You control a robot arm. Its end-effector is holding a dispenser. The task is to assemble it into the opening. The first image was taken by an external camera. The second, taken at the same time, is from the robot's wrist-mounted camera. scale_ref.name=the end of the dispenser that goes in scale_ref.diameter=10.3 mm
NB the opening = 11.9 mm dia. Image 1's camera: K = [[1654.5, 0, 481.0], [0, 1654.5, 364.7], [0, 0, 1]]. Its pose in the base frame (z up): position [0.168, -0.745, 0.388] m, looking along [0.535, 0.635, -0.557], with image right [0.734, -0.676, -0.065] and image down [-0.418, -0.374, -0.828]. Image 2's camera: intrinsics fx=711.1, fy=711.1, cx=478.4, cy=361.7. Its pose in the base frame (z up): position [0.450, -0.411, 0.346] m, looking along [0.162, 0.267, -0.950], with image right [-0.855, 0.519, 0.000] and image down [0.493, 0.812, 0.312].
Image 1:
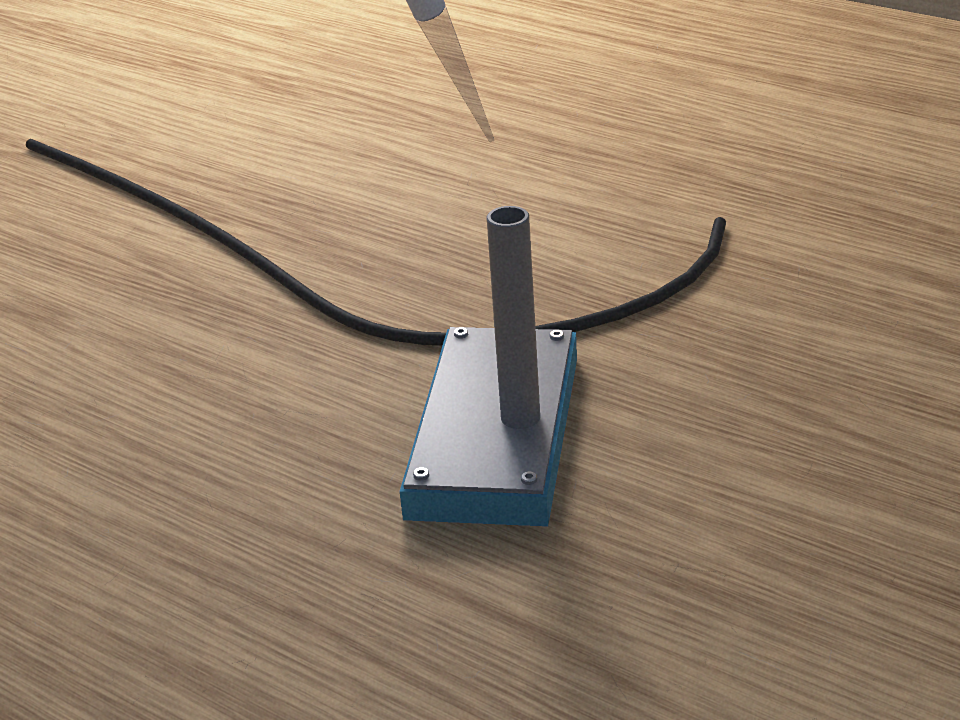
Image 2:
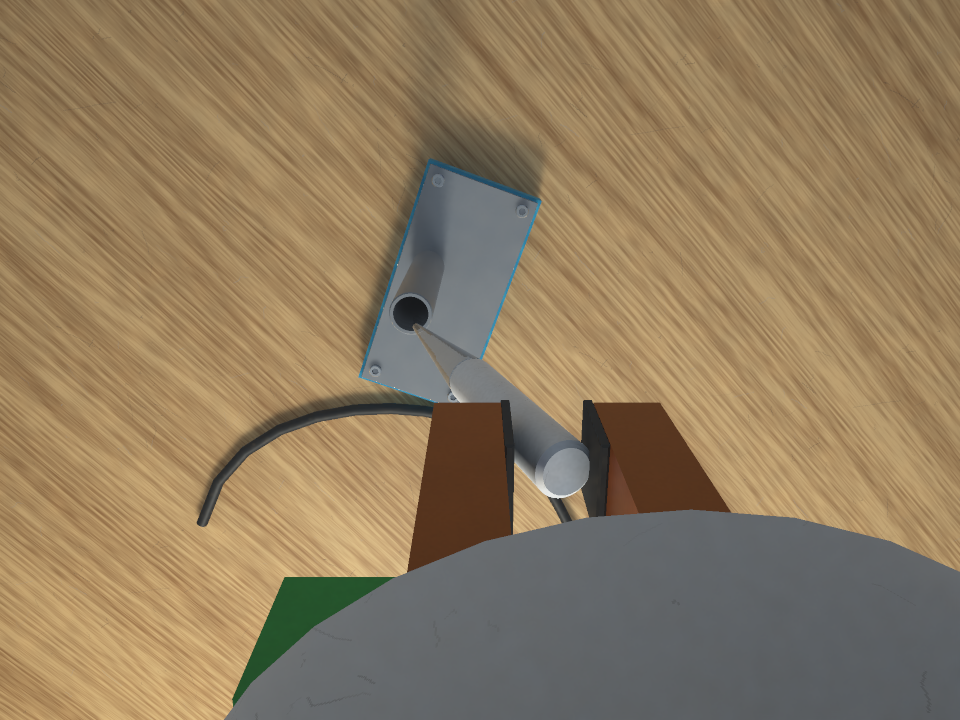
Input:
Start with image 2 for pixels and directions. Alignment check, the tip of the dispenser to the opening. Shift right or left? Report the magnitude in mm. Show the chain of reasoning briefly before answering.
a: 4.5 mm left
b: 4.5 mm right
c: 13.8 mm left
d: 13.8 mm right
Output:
Tip at (416, 326), opening at (410, 313)
Gap along the axis ≈ 31.1 mm
Pushed straight in, it lands at (423, 302)
Its miss has a component of 13.5 px right
Scale that way ≈ 2.99 px/mm
Offset = 13.5 / 2.99 = 4.5 mm
Answer: a

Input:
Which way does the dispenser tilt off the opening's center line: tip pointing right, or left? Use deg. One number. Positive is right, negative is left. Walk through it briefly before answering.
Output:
Tip at (416, 326)
50 mm back along its center line: (471, 380)
If it were straight, that would be at (397, 385)
The difference has a component of 73.4 px right
At about 4.41 px/mm, that's 73.4 / 4.41 = 16.6 mm
Its tail end leans asin(16.6 / 50) = 19° that way, so its tip points left
Answer: -19

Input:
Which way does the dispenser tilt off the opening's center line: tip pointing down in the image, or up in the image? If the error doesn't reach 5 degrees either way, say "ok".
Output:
ok

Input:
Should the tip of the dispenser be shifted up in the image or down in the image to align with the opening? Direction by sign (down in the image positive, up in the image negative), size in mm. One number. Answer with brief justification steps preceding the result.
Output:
Tip at (416, 326), opening at (410, 313)
Gap along the axis ≈ 31.1 mm
Pushed straight in, it lands at (423, 302)
Its miss has a component of 11.8 px up in the image
Scale that way ≈ 2.92 px/mm
Offset = 11.8 / 2.92 = 4.0 mm
Answer: 4.0

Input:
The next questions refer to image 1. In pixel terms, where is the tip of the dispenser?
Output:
(491, 140)

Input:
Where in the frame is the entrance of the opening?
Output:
(507, 215)

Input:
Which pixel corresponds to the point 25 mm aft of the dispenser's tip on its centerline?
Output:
(461, 78)

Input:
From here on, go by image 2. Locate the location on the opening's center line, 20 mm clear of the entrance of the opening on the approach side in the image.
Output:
(404, 329)

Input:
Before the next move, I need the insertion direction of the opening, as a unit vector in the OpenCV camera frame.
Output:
[0.00, -0.31, 0.95]

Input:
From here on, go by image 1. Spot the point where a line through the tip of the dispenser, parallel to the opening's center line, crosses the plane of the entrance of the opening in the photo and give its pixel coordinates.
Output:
(497, 223)

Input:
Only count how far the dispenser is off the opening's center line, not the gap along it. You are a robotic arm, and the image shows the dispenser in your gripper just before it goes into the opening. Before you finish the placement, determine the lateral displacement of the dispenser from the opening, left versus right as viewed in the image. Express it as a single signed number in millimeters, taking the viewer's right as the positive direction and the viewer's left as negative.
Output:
-3.7 mm
